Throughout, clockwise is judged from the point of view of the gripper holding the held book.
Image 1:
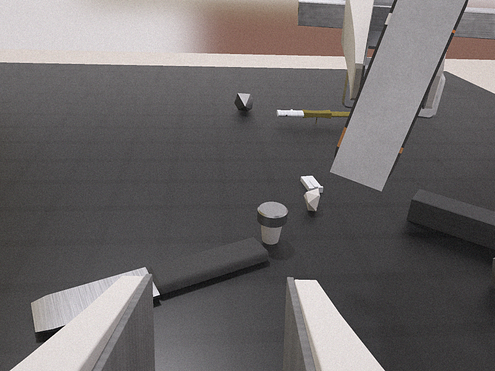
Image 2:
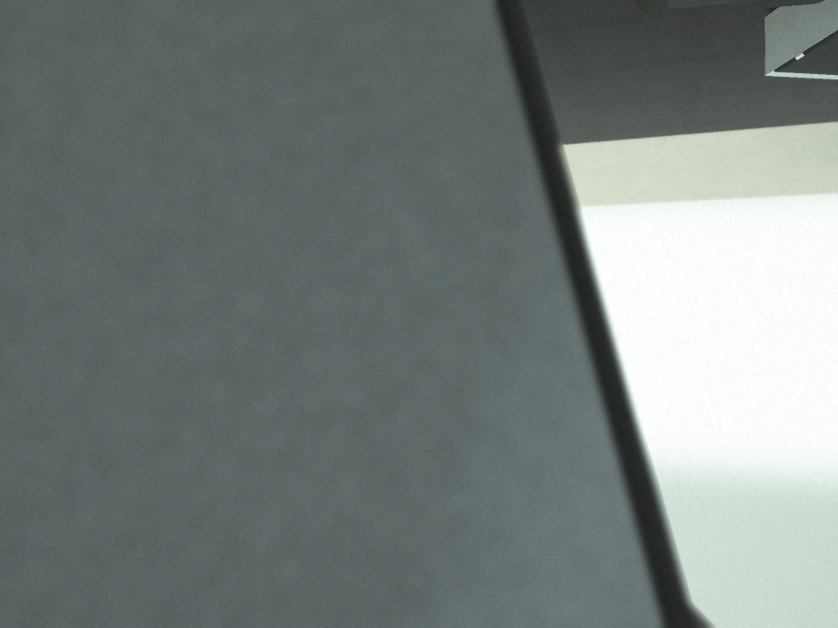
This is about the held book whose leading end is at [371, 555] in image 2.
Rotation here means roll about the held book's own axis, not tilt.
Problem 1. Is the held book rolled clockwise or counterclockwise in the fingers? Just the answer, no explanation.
counterclockwise
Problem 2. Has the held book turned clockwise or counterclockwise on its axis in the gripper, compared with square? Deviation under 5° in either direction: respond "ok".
counterclockwise
